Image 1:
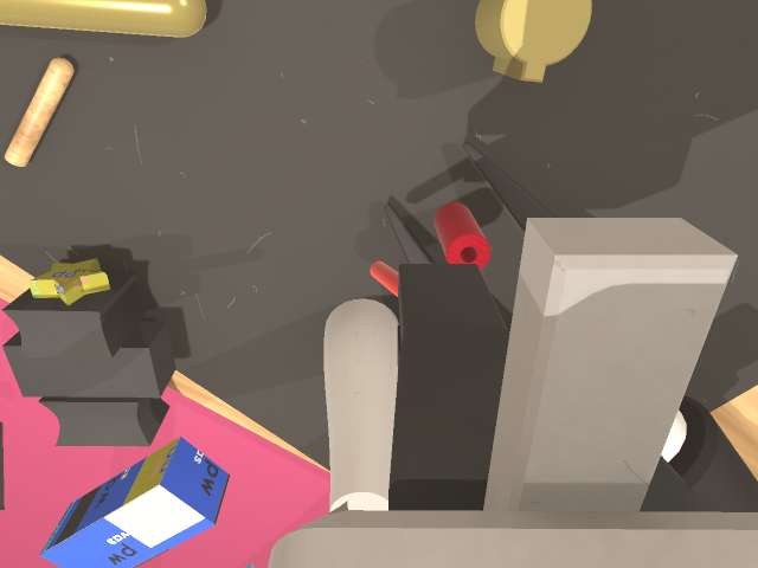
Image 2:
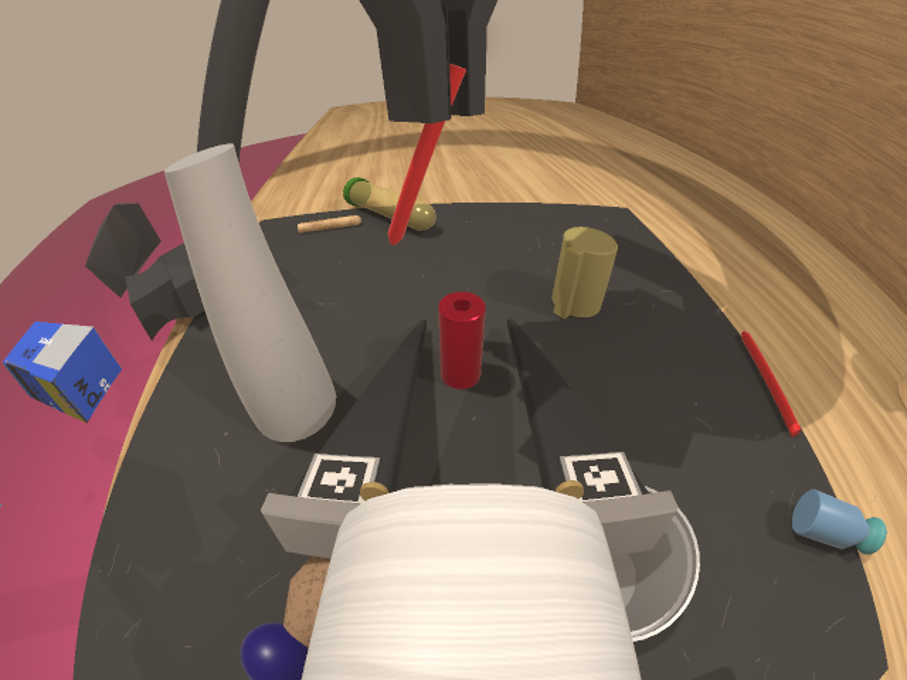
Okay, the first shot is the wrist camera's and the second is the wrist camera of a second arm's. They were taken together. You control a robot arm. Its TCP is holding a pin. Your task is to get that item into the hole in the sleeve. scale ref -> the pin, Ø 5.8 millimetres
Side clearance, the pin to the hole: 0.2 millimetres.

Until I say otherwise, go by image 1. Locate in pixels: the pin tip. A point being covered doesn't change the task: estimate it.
[375, 267]
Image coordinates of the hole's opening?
[468, 254]
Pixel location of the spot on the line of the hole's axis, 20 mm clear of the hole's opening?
[480, 280]
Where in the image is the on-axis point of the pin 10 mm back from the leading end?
[385, 274]
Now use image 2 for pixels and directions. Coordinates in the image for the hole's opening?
[462, 305]
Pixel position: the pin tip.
[393, 242]
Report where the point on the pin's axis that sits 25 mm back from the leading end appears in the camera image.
[412, 183]
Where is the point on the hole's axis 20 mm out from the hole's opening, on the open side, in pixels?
[462, 253]
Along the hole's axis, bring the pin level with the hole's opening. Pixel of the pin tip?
[395, 269]
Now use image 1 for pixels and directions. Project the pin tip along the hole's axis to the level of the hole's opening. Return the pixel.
[374, 252]
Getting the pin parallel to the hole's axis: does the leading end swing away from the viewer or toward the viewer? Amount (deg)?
6 deg toward
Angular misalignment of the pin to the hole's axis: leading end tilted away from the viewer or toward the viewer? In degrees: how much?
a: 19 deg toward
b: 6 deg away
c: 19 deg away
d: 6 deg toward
b
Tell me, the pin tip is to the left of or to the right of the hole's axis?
left
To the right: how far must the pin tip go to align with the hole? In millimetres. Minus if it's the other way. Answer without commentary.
32
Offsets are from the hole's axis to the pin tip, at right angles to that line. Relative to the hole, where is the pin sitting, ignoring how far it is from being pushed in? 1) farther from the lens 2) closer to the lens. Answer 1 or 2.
2
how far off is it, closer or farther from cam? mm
closer, 10 mm
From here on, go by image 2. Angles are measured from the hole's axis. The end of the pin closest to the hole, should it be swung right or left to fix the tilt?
It should be swung right.
